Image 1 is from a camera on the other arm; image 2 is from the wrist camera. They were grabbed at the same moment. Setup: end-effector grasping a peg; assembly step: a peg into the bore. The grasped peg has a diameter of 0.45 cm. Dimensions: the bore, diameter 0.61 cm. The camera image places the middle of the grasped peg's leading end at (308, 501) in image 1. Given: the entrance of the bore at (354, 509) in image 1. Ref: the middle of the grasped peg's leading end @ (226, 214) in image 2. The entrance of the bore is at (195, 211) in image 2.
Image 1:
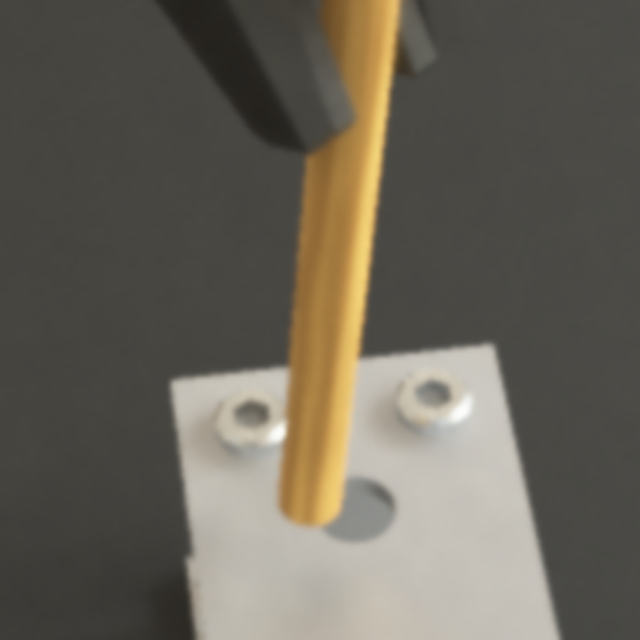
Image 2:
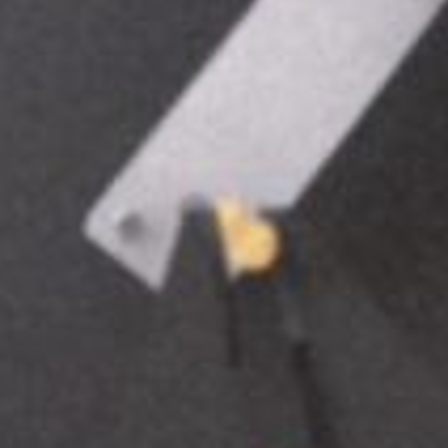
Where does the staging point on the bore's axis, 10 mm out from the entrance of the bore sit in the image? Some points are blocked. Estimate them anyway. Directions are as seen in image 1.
(353, 423)
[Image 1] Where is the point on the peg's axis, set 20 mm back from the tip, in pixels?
(328, 311)
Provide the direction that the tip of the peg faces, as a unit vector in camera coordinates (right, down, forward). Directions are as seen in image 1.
[-0.12, 0.65, 0.75]
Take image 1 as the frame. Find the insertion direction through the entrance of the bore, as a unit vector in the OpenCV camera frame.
[-0.03, 0.63, 0.77]
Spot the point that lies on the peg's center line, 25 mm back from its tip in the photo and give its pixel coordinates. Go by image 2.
(233, 222)
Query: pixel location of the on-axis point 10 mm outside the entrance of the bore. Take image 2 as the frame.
(200, 216)
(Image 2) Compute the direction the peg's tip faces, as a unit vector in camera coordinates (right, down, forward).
[0.08, 0.01, 1.00]
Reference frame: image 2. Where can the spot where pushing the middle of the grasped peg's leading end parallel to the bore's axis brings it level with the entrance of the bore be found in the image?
(223, 211)
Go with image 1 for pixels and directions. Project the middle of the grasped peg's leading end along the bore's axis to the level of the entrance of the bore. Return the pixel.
(310, 546)
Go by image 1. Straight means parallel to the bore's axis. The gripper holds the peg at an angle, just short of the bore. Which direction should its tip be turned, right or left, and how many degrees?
Right, 4.8 degrees
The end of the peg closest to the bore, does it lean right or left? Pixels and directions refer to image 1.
It leans left.
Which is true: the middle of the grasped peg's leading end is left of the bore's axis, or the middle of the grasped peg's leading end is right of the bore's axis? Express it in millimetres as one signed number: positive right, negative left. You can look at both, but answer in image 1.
-3
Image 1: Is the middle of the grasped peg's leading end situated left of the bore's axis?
yes
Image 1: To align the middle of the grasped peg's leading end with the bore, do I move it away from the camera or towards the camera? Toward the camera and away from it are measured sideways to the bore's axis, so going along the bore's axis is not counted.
away
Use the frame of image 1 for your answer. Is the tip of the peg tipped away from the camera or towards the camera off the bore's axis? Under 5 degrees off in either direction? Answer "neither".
neither
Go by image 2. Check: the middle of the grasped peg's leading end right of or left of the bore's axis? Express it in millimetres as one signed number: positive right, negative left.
+5
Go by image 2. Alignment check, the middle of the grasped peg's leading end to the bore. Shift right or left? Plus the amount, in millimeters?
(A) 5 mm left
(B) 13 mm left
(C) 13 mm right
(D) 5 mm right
A
